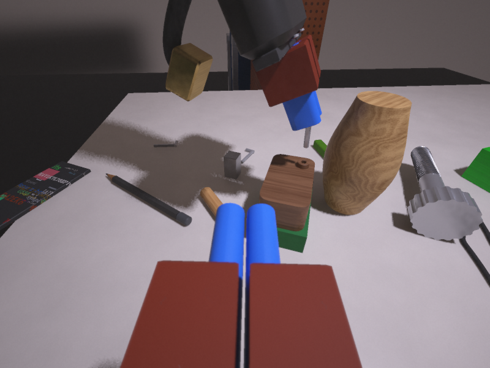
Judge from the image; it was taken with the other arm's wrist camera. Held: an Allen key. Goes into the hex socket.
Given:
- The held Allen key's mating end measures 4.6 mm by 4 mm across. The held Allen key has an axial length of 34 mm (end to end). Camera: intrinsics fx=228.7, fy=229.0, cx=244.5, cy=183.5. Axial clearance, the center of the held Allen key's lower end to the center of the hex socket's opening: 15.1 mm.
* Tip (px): [305, 147]
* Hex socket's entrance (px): [303, 161]
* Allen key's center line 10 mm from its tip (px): [307, 136]
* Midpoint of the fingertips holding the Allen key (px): [307, 121]
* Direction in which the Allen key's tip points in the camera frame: [0.06, 0.77, 0.63]
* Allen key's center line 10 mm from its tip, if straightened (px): [307, 136]
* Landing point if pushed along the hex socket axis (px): [303, 161]
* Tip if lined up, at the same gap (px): [306, 147]
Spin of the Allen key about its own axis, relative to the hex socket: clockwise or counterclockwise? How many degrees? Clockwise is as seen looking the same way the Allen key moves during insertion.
Hard to tell from this view: somewhere between 55 degrees clockwise and 31 degrees counterclockwise. A closer look or another angle would help.
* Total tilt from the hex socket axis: 4 degrees
